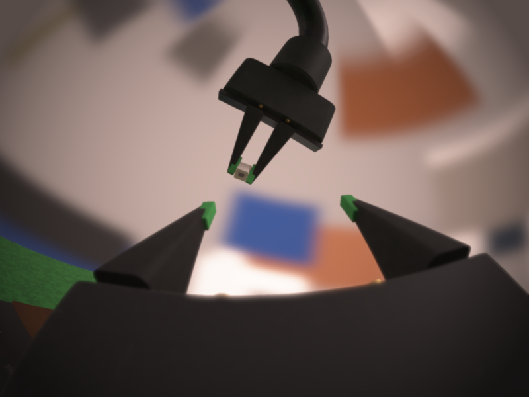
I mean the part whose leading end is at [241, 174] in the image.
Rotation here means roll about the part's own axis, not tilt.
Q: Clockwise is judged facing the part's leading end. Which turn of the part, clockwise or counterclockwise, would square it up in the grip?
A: clockwise
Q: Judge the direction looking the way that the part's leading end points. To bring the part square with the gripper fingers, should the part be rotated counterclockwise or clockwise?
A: counterclockwise
